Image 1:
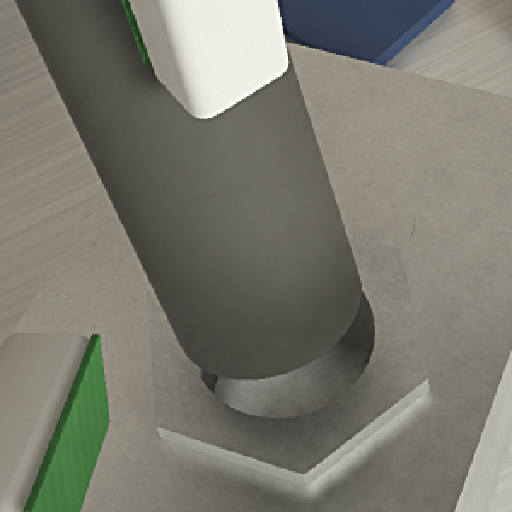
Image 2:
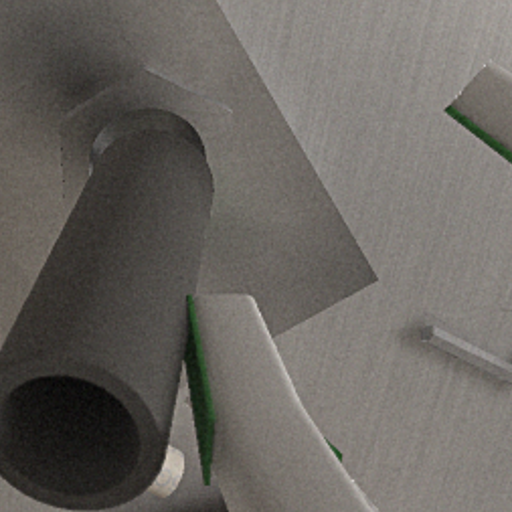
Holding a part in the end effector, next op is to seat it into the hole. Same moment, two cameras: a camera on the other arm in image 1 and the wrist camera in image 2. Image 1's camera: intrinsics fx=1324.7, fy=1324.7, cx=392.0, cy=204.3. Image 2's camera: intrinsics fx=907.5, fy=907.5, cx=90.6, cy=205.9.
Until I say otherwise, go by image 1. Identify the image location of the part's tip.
(268, 303)

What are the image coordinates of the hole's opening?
(283, 334)

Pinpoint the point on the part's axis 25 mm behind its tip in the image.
(211, 160)

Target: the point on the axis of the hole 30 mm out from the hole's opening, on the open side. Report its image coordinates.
(254, 205)

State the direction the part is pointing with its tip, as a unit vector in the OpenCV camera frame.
[0.19, 0.70, 0.68]

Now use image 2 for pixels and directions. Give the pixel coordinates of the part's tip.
(152, 187)

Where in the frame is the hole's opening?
(147, 164)

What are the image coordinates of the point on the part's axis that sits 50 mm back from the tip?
(108, 316)

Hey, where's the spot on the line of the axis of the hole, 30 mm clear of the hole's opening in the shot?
(165, 226)

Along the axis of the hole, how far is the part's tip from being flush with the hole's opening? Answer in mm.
9 mm

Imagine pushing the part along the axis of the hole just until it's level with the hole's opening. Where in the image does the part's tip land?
(147, 170)

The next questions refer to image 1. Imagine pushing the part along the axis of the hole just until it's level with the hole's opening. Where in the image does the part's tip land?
(276, 339)

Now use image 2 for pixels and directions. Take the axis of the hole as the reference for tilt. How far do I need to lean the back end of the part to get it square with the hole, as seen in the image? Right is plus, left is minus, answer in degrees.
13.4°

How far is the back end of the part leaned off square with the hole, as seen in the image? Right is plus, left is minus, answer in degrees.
-13.4°

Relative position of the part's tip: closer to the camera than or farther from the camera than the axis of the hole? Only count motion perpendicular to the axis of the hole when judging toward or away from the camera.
farther

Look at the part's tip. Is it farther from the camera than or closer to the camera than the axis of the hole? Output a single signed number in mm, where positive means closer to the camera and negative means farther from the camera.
-1
